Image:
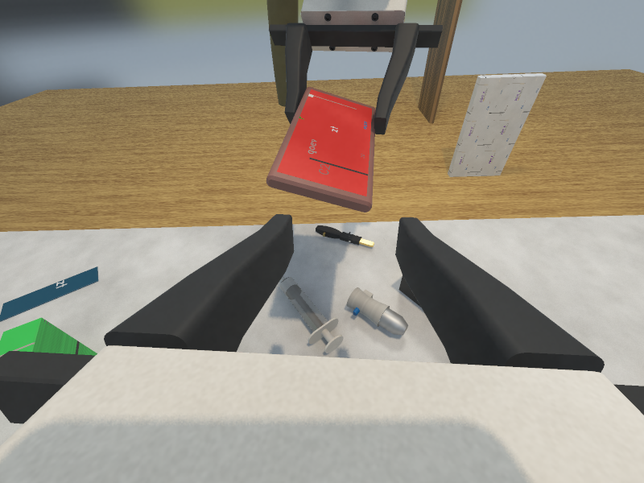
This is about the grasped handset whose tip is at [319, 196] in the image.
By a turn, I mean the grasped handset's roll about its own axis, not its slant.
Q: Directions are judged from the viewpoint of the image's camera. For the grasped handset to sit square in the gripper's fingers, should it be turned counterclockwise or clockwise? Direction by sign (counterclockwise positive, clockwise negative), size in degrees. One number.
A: +17
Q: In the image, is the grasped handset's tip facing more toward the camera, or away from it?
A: toward
